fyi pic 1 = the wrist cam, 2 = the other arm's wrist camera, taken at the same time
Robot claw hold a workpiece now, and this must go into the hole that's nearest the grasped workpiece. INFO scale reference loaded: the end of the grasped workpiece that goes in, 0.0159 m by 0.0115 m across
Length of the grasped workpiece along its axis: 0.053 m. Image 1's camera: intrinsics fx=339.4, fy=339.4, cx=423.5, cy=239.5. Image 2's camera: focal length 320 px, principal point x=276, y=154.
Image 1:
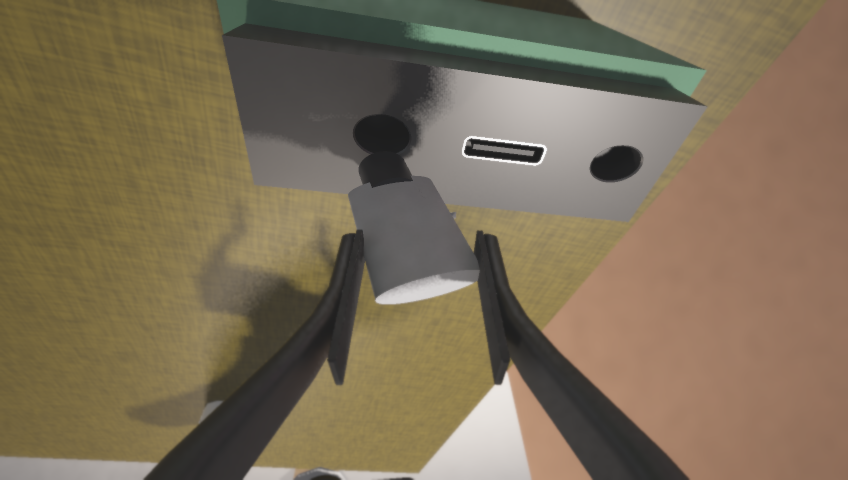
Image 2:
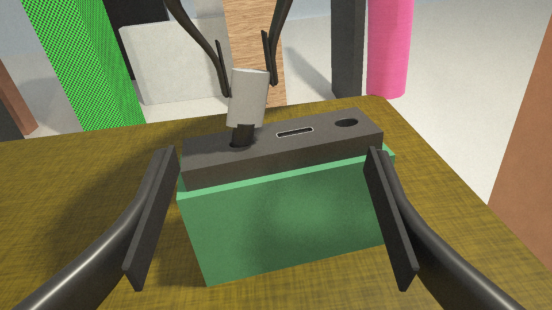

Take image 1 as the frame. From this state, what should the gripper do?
Tilt the workpiece's back end 16° left, pivoting on its leading end. Roll it 7° clockwise, as seen from its back end. Move the workpiece 1 mm left and 8 mm closer to the camera. Then push it straight in.
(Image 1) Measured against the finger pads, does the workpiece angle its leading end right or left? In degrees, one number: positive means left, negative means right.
17
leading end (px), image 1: x=381, y=166
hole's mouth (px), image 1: x=382, y=136
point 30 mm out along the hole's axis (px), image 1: x=375, y=185
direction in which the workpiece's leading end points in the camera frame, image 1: [-0.31, -0.67, 0.68]
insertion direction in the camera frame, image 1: [-0.03, -0.66, 0.75]
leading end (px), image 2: x=242, y=141
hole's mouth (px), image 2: x=241, y=142
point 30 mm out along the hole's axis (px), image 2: x=234, y=106
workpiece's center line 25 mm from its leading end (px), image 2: x=246, y=110
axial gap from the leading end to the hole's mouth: 5 mm
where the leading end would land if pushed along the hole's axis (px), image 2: x=243, y=147
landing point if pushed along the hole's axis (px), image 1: x=382, y=158
